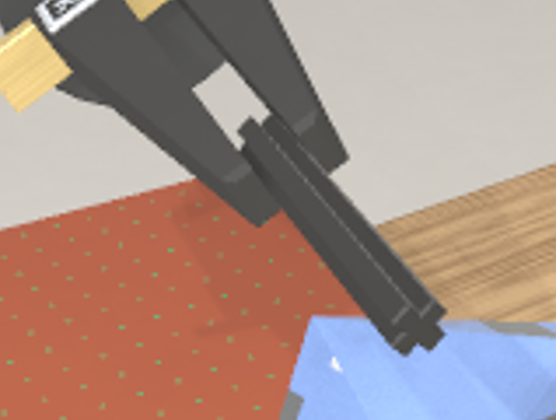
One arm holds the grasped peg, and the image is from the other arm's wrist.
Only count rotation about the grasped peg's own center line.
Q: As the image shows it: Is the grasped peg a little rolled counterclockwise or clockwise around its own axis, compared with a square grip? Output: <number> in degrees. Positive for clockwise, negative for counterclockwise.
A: -14
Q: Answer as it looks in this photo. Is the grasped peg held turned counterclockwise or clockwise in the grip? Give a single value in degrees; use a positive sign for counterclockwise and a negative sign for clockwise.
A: 14
